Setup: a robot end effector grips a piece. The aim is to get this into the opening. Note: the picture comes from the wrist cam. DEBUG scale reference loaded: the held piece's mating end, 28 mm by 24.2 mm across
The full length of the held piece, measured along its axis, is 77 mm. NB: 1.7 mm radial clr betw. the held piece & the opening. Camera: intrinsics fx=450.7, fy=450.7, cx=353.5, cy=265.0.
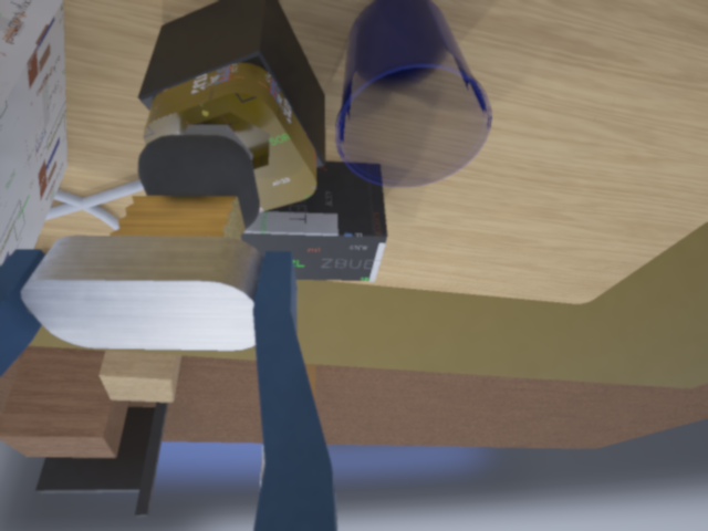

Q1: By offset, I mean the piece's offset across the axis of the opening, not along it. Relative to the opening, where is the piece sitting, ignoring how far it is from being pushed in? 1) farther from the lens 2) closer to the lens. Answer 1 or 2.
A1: 1
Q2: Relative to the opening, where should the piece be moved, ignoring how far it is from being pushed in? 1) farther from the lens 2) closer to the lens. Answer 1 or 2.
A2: 2
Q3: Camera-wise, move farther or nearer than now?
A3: Nearer
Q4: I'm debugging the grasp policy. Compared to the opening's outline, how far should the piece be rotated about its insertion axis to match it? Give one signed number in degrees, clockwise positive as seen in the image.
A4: -19°
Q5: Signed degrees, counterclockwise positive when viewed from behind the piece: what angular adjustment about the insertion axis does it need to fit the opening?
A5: +19
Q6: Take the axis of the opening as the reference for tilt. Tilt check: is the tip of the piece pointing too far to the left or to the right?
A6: right
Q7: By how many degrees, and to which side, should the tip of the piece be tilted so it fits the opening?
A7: 7° to the left
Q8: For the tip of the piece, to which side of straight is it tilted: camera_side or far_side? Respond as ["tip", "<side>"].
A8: ["tip", "far_side"]
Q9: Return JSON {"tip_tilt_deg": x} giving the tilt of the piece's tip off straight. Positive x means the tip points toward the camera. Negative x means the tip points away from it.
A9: {"tip_tilt_deg": -9}
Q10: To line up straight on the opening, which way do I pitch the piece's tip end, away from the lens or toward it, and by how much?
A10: Toward the lens, 9°
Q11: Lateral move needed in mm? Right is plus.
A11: 5.1 mm
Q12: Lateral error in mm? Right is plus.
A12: -5.1 mm
